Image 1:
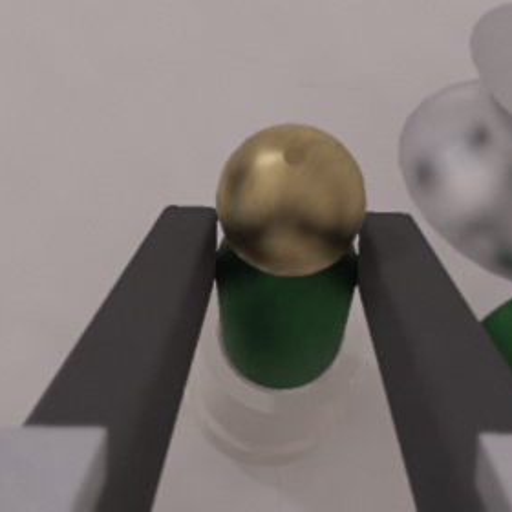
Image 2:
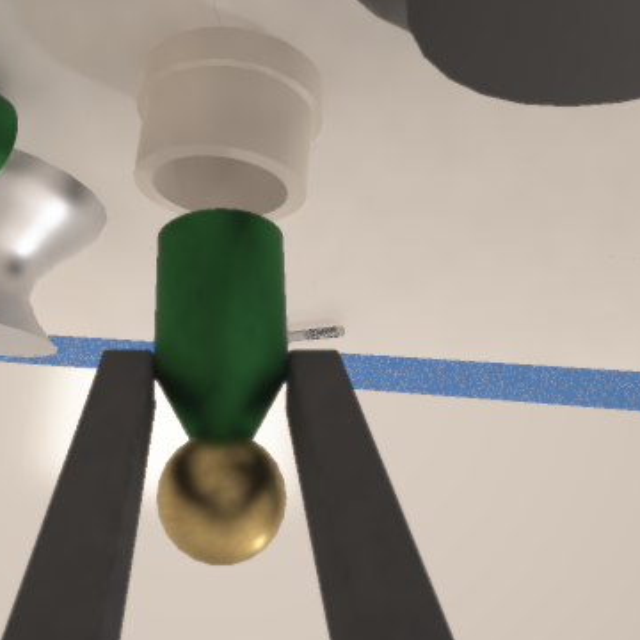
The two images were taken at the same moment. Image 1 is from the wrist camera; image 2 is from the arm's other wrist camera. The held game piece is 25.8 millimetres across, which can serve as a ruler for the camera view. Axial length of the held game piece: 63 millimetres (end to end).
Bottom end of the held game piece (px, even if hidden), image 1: (282, 326)
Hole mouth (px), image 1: (282, 329)
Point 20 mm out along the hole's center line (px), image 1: (296, 283)
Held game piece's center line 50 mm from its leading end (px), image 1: (291, 203)
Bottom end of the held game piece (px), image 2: (220, 239)
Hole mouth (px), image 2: (219, 189)
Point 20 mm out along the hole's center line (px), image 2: (208, 275)
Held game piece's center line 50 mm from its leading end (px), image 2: (221, 488)
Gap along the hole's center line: 14 mm
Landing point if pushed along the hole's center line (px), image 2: (228, 176)
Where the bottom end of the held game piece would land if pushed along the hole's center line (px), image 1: (273, 356)

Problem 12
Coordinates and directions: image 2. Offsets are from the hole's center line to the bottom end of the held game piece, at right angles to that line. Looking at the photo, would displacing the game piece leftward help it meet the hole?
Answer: Yes

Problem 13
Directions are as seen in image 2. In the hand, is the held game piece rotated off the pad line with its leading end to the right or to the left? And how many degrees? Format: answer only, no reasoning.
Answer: 0 degrees

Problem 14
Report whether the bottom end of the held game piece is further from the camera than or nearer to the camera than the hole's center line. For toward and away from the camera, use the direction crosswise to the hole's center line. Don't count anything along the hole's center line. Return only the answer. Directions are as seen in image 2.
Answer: Nearer

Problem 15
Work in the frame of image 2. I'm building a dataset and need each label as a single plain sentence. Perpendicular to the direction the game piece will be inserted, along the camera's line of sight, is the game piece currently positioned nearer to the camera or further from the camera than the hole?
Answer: It is positioned nearer to the camera.

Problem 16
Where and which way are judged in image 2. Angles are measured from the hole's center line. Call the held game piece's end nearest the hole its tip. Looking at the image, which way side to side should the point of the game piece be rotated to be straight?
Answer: Right

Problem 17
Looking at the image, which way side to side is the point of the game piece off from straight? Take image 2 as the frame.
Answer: Left

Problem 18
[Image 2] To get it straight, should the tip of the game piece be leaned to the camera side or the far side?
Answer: Lean it 7° to the camera side.
